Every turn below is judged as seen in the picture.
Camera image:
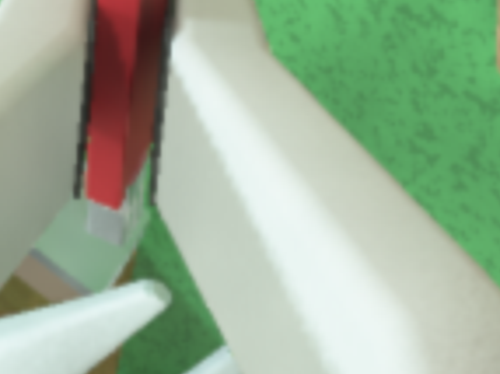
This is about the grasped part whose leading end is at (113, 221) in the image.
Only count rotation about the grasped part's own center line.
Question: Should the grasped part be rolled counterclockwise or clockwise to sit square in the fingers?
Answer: Counterclockwise
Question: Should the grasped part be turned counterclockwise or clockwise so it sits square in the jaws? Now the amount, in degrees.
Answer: 19° counterclockwise
